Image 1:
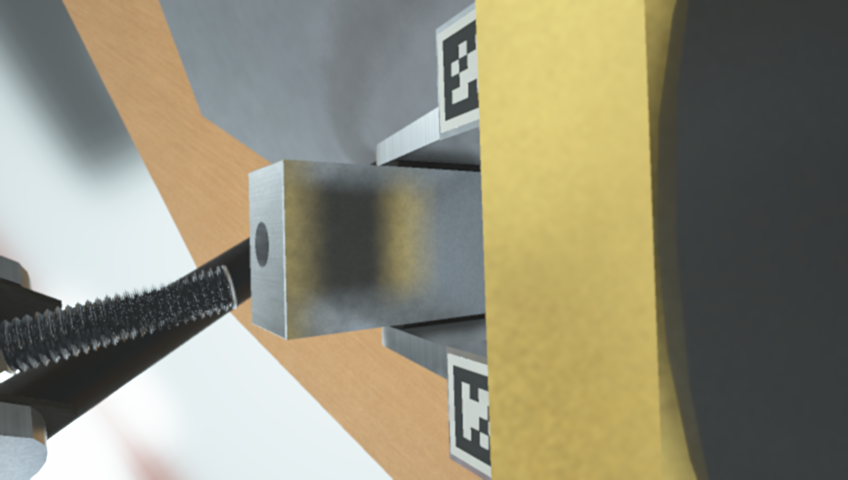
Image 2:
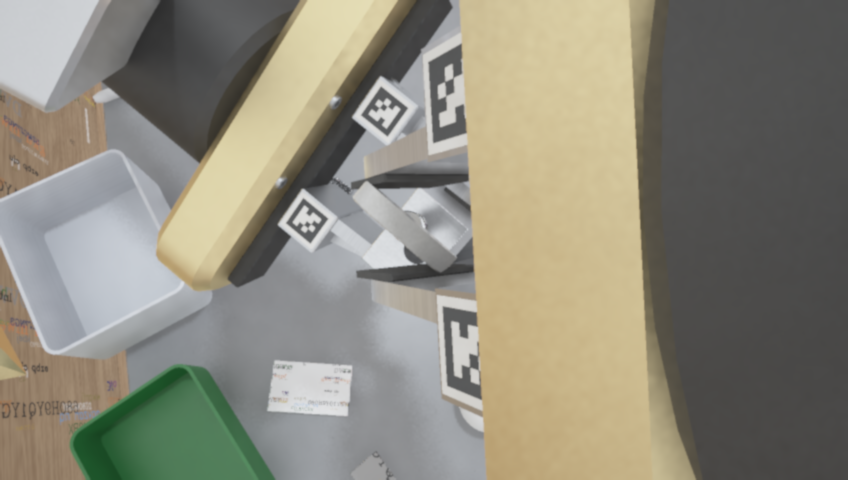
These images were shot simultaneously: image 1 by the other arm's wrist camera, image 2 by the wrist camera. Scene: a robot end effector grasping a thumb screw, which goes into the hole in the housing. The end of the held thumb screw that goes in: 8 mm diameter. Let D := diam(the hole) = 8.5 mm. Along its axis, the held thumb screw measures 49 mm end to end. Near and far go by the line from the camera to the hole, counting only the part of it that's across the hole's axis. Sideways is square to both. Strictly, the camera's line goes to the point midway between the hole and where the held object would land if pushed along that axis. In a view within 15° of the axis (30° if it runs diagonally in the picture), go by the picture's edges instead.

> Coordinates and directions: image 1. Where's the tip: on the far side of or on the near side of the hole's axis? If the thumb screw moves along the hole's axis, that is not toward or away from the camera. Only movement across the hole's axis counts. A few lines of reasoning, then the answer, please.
Image 1: tip at x=230, y=286, hole at x=261, y=244
Image 2: tip at x=414, y=226, hole at x=416, y=250
Let g be the gap along the axis, d the offset away from image 1's camera, and s the offset downward in image 1
s ≈ 7.2 mm
In image 1 it looks 5.2 mm out along the axis: 0.96 g + 0.29 d - 0.01 s = 5.2
In image 2 it looks -6.5 mm across the axis (down is positive): 0.92 d - 0.39 s = -6.5
Solving: g = 6.7 mm, d = -4.0 mm
=> near side
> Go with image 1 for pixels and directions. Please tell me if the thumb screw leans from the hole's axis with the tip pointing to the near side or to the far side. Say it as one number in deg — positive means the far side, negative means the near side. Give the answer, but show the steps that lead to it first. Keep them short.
If it were straight, the thumb screw would be seen about 77° from end-on
It's seen about 84° from end-on
Its tail end leans 84 - 77 = 7° to the far side, so its tip points to the near side
=> -7
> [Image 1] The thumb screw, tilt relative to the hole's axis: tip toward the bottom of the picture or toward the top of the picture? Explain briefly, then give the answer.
Tip at x=230, y=286
30 mm back along its center line: x=15, y=345
If it were straight, that would be at x=3, y=303
The difference has a component of 45.4 px toward the bottom of the picture
At about 7.17 px/mm, that's 45.4 / 7.17 = 6.3 mm
Its tail end leans asin(6.3 / 30) = 12° that way, so its tip points toward the top of the picture
=> up
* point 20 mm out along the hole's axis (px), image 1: x=138, y=248
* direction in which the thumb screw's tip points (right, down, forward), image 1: [0.86, -0.24, 0.46]
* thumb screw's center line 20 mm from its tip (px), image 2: x=410, y=226
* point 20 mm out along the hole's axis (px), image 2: x=397, y=261
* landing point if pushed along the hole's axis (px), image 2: x=419, y=224
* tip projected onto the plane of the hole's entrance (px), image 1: x=270, y=283
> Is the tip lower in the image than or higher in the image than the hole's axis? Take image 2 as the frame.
higher
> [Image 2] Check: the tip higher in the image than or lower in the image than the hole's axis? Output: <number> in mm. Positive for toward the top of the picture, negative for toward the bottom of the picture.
+6.8
